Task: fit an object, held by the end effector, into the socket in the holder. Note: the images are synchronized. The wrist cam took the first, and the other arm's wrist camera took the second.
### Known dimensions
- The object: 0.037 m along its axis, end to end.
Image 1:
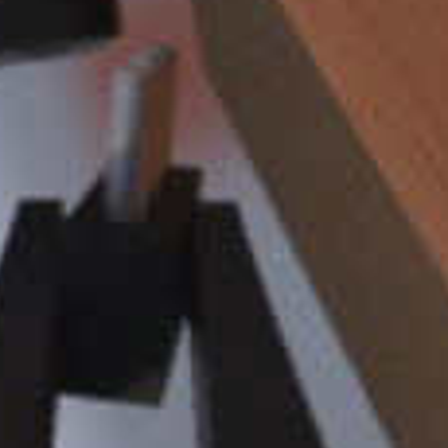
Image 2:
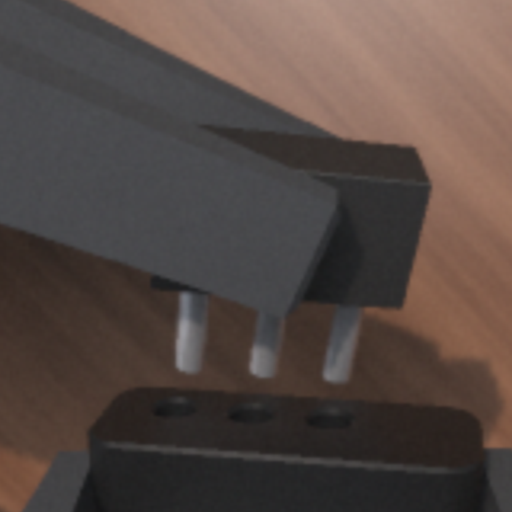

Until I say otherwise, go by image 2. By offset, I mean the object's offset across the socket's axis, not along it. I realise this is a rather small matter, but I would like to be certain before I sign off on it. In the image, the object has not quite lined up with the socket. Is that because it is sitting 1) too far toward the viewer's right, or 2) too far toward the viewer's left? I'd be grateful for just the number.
1
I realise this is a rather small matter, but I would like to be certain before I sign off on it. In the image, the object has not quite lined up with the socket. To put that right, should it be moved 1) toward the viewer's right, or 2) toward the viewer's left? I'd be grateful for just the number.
2
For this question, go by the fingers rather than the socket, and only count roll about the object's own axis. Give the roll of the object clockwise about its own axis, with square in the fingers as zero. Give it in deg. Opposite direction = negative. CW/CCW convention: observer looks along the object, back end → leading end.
-8
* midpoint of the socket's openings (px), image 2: (251,412)
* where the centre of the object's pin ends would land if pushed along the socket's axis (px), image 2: (264,382)
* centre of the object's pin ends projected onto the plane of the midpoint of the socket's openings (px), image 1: (147,38)
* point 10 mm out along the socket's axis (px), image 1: (58,136)
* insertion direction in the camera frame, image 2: [0.00, 0.89, 0.45]
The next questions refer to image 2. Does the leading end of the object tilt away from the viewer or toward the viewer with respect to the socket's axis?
away
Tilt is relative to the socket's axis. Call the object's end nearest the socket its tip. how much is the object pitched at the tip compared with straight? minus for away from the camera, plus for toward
-13°
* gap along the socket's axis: 2.2 mm
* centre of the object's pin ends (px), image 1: (150,57)
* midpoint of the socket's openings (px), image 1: (46,53)
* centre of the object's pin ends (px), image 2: (264,369)
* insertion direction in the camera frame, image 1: [-0.15, -0.98, -0.10]
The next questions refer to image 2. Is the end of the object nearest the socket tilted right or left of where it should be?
left
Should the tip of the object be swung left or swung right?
It should be swung right.
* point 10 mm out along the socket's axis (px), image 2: (250,350)
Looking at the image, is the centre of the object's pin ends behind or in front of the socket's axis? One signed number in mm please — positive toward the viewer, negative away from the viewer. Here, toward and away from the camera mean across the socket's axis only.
-12.1
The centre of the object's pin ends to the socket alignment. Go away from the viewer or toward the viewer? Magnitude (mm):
toward, 12.1 mm
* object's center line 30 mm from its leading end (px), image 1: (131,292)
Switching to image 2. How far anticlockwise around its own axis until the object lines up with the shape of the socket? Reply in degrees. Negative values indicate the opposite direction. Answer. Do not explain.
-13
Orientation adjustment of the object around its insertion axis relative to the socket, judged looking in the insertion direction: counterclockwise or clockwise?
clockwise
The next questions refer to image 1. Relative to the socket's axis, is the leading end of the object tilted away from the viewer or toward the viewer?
toward
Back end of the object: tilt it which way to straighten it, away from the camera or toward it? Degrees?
Toward the camera, 9°
